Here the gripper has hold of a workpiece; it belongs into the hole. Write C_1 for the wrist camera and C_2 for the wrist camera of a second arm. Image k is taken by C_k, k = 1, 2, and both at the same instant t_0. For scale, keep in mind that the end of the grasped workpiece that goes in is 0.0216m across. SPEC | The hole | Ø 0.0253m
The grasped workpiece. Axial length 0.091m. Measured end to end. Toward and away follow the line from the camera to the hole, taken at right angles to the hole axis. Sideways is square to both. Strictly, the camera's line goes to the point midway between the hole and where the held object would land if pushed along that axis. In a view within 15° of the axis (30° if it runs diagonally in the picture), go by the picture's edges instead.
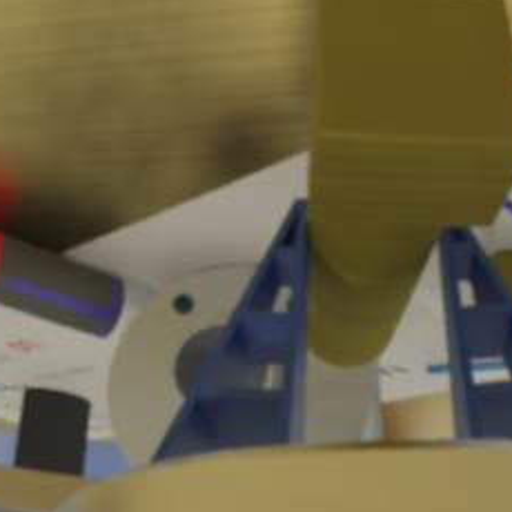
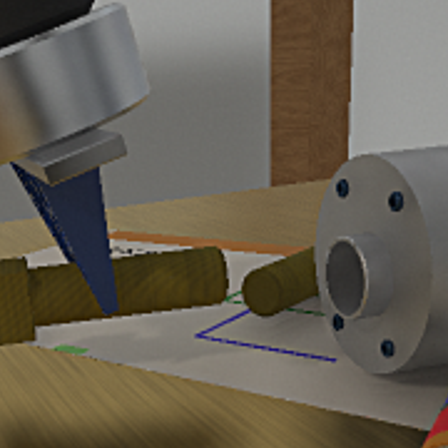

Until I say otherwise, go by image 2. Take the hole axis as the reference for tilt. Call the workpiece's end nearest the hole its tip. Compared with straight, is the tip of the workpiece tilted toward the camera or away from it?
The tip is tilted 9° toward the camera.
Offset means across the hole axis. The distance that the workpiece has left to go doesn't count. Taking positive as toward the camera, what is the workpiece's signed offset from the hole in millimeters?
-33.6 mm
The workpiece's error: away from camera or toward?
Away from the camera.
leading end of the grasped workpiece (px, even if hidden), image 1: (345,325)
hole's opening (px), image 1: (220,369)
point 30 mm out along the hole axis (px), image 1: (194,333)
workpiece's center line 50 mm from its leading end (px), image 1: (375,219)
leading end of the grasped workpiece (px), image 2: (222,274)
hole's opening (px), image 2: (344,278)
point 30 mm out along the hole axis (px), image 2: (261,290)
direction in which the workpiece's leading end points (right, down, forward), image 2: [0.99, -0.13, 0.05]
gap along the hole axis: 30.1 mm
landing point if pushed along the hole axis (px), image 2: (297,264)
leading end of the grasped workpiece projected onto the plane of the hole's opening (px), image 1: (350,361)
